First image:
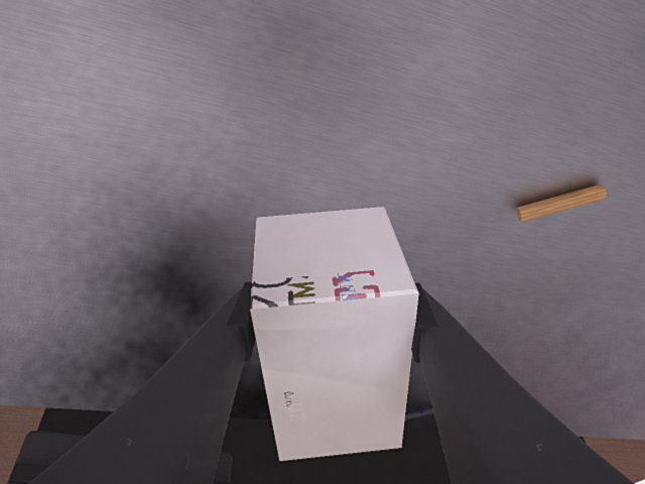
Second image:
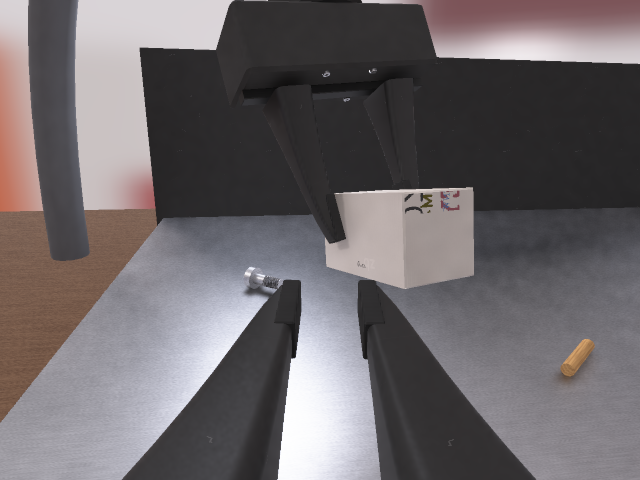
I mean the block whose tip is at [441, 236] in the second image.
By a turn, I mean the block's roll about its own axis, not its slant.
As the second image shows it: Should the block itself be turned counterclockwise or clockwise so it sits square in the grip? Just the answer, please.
counterclockwise
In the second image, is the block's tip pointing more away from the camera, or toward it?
toward
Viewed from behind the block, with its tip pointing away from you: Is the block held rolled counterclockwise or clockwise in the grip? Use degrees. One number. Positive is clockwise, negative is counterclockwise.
-6
